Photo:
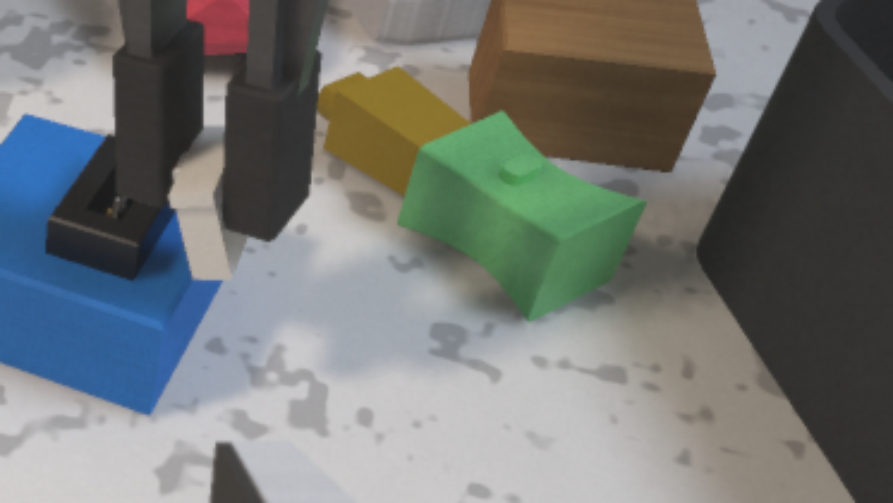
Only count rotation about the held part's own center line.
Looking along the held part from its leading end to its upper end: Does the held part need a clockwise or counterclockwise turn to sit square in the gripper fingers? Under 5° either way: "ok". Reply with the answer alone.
Counterclockwise
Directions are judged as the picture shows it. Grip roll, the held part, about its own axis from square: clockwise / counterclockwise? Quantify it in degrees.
Counterclockwise, 13°
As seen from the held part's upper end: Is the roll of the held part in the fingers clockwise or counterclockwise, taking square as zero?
Counterclockwise
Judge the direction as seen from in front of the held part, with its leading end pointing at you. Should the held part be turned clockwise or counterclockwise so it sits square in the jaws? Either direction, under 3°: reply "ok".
Counterclockwise
